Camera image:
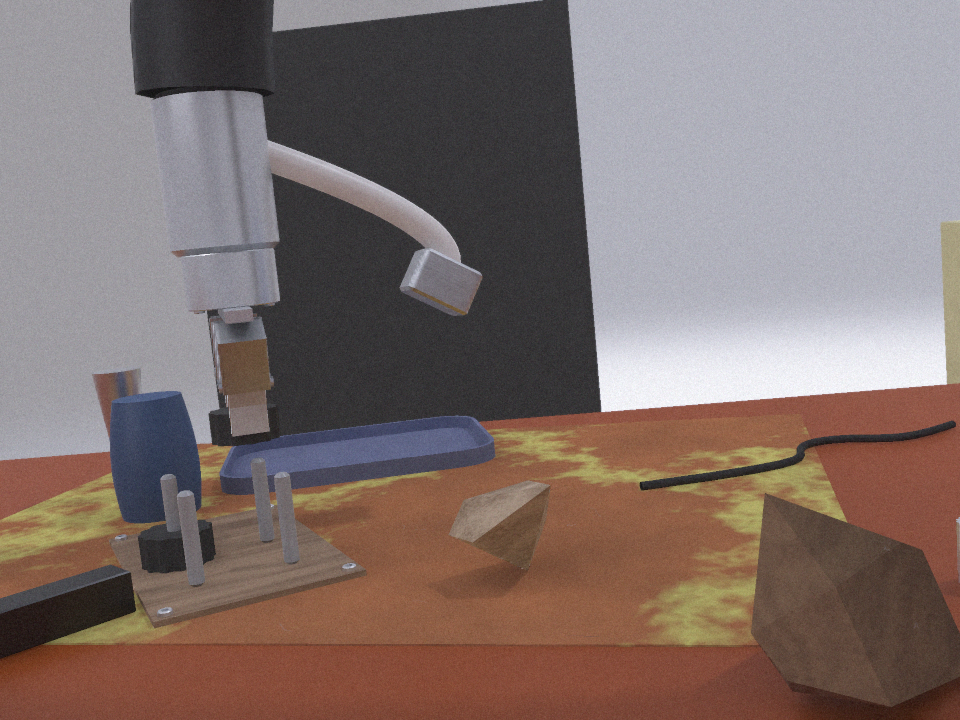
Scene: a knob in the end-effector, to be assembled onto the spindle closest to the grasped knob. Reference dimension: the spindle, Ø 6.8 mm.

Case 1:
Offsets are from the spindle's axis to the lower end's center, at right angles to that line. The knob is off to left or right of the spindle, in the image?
Left
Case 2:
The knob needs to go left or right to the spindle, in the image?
Right
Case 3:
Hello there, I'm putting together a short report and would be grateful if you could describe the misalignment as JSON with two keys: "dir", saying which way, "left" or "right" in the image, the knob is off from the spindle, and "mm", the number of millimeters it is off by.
{"dir": "left", "mm": 3.8}
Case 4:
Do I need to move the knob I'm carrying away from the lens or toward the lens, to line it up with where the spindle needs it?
I need to move it toward the lens.
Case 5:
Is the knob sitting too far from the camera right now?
Yes
